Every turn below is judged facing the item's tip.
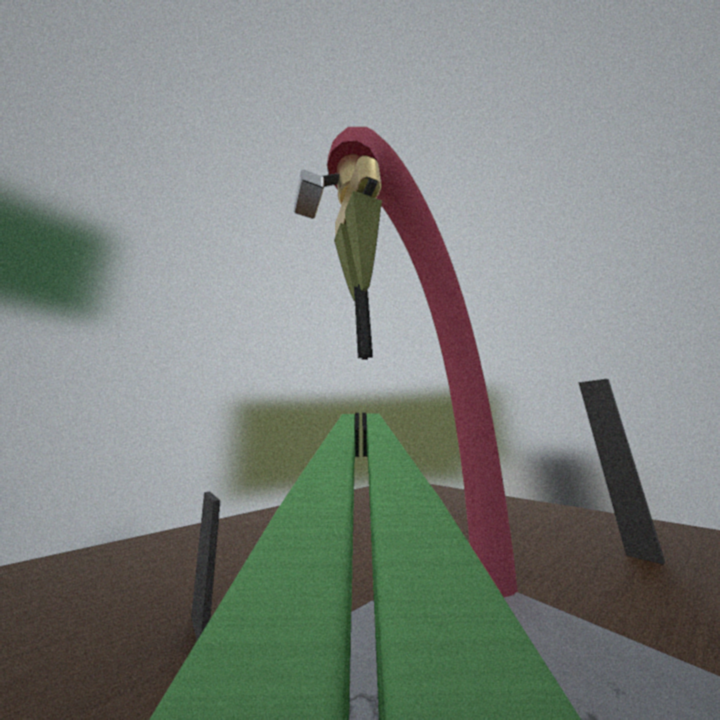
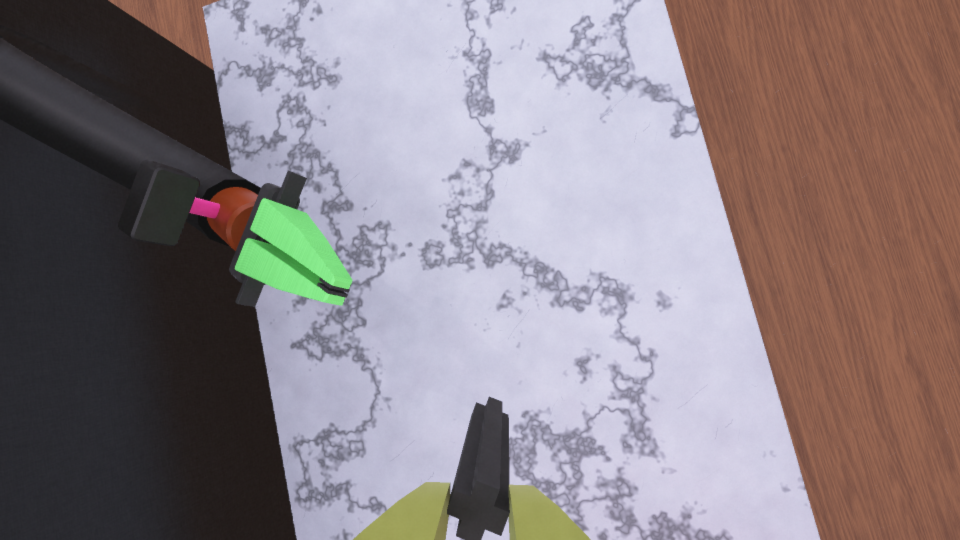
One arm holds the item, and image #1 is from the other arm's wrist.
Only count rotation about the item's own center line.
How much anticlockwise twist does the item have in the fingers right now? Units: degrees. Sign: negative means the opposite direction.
19
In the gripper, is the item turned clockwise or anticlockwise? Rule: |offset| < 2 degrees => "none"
anticlockwise
